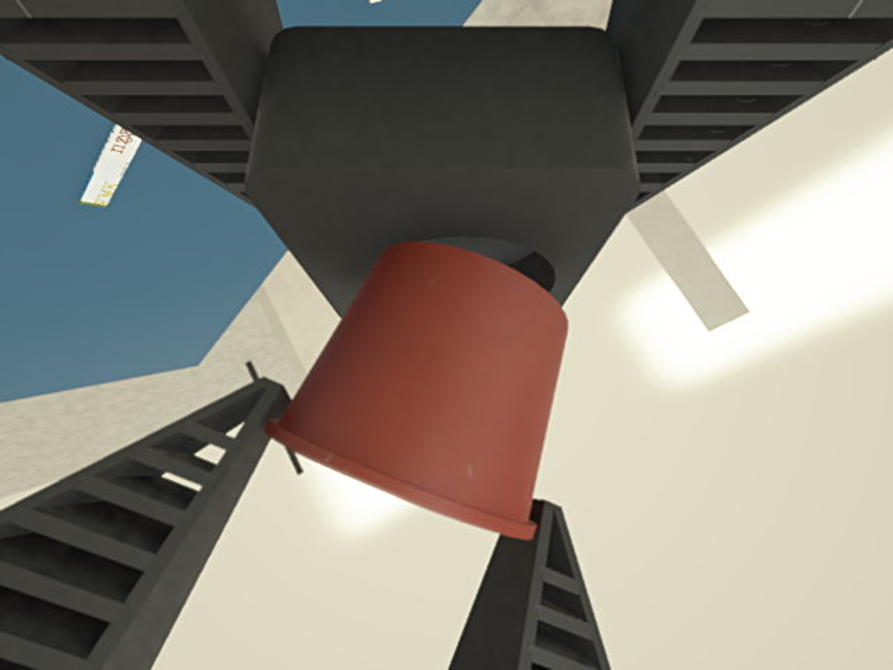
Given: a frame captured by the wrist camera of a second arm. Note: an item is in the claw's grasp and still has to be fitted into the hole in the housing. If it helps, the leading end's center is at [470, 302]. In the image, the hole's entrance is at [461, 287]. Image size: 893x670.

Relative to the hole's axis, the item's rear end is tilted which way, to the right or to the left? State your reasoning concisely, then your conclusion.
Leading end at [470, 302]
30 mm back along its center line: [415, 438]
If it were straight, that would be at [472, 449]
The difference has a component of 56.4 px to the left
At about 5.25 px/mm, that's 56.4 / 5.25 = 10.7 mm
Its rear end leans asin(10.7 / 30) = 21° that way, so its leading end points to the right
So: Left

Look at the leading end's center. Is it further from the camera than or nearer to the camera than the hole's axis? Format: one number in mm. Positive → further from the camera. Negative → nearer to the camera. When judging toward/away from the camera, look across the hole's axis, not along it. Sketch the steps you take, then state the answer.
Leading end at [470, 302], hole at [461, 287]
Gap along the axis ≈ 8.6 mm
Pushed straight in, it lands at [469, 265]
Its miss has a component of 21.0 px nearer to the camera
Scale that way ≈ 1.96 px/mm
Offset = 21.0 / 1.96 = 10.7 mm
So: -10.7
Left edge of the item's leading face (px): [381, 272]
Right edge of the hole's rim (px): [553, 285]
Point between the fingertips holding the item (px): [413, 447]
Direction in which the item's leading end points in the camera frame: [0.36, -0.89, 0.27]
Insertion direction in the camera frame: [0.00, -0.95, 0.30]
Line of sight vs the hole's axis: 65 degrees
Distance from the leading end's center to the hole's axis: 10.9 mm
